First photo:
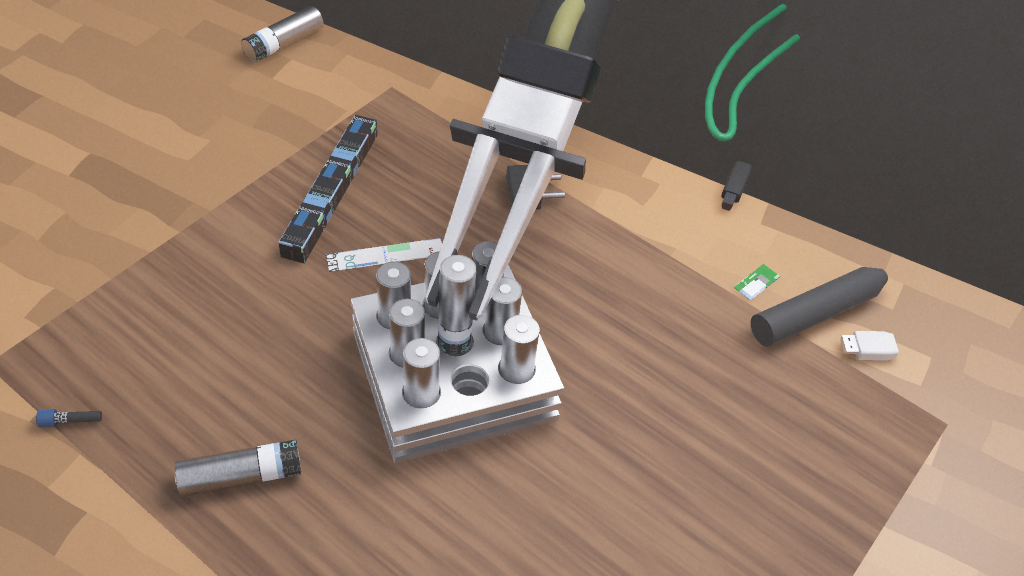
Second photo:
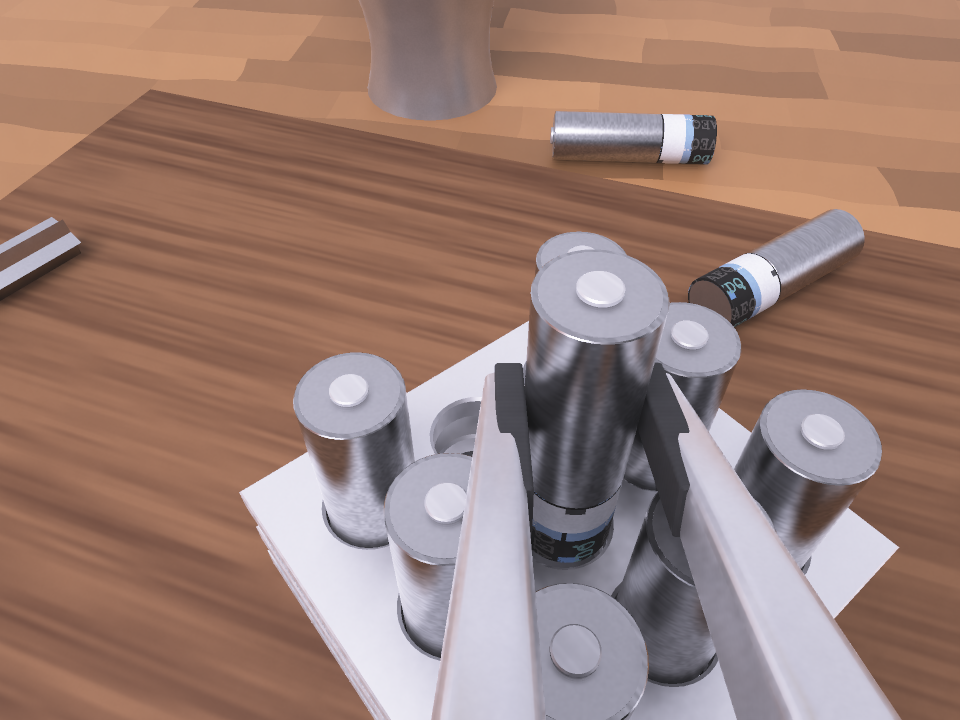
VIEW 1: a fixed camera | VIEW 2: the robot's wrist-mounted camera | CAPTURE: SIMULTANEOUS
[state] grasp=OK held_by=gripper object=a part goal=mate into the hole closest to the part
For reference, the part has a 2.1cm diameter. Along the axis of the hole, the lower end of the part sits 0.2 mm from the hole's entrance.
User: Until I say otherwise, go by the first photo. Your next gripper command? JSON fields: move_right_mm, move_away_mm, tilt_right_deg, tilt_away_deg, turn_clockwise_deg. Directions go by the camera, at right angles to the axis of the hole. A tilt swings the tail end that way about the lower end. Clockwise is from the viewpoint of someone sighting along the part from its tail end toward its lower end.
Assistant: {"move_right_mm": 0.3, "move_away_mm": -0.1, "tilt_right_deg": 0, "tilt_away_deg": 0, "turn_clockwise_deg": 0}
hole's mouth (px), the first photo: (455, 341)
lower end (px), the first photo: (454, 340)
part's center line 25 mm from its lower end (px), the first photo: (455, 316)
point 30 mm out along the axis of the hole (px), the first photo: (456, 311)
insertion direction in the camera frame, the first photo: [-0.07, 0.64, 0.77]
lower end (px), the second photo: (562, 519)
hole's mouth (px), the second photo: (561, 520)
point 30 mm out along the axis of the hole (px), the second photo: (574, 444)
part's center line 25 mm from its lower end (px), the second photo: (572, 457)
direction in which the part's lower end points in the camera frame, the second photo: [0.00, 0.67, 0.74]
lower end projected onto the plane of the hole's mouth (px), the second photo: (562, 520)
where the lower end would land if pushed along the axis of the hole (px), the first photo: (454, 341)

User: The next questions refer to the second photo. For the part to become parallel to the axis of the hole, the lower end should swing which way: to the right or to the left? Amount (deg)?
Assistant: 0 degrees

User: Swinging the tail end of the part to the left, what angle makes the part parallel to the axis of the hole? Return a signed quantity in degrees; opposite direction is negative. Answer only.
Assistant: 0
